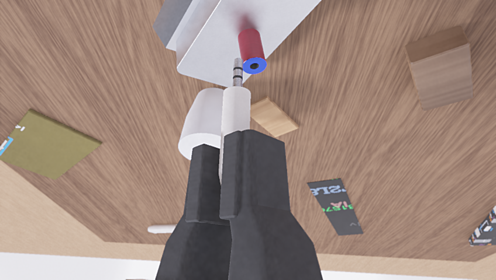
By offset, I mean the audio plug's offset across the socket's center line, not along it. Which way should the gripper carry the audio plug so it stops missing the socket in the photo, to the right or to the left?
It should carry it to the right.
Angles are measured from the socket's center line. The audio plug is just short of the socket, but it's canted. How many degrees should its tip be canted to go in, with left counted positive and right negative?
+10.0°
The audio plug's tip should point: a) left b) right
a
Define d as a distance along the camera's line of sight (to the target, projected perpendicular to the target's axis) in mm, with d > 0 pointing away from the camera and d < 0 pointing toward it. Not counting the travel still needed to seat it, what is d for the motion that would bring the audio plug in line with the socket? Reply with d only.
6
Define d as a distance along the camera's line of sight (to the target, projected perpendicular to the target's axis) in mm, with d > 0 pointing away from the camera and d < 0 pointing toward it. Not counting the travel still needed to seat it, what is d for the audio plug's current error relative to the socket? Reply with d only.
-6
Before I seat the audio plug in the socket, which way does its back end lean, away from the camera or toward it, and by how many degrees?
Away from the camera, by 5.3 degrees.
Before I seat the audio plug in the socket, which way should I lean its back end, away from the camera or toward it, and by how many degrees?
Toward the camera, by 5.3 degrees.
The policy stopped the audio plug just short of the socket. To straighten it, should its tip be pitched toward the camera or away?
Its tip should be pitched away from the camera.
